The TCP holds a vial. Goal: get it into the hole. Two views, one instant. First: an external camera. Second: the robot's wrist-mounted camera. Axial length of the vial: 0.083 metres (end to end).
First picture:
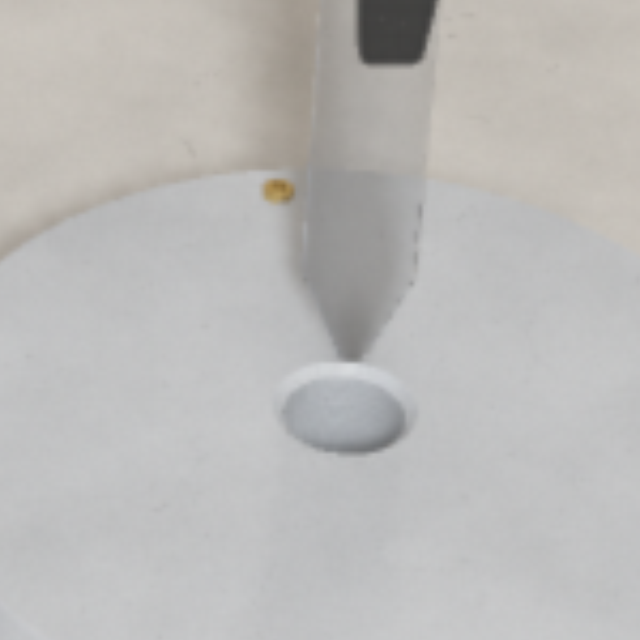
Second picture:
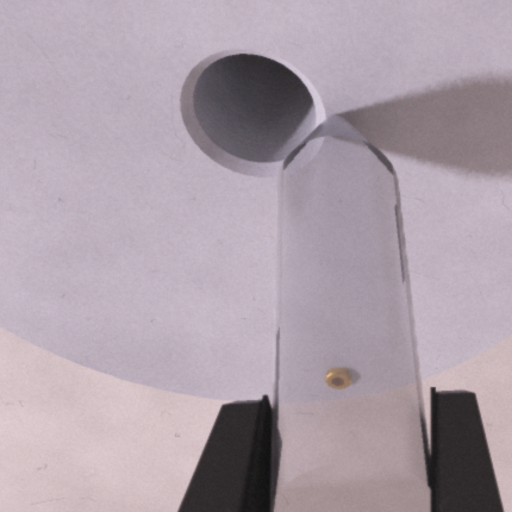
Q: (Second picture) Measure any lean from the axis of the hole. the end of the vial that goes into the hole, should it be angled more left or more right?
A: right
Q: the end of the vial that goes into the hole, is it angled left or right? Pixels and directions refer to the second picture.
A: left
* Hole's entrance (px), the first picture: (344, 407)
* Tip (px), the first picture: (351, 354)
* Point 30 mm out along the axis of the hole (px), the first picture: (358, 270)
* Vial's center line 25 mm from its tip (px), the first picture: (361, 234)
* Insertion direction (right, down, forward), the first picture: [0.01, 0.78, 0.62]
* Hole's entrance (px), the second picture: (254, 116)
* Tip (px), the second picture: (335, 128)
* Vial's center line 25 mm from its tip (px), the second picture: (339, 215)
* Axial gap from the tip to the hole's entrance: 0.4 mm
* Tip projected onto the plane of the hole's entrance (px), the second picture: (335, 127)
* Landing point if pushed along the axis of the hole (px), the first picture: (351, 356)
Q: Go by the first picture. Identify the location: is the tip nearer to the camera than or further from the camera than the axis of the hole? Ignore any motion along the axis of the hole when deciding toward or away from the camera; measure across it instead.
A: Further
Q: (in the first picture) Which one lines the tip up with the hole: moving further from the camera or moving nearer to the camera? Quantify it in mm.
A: 14.1 mm nearer
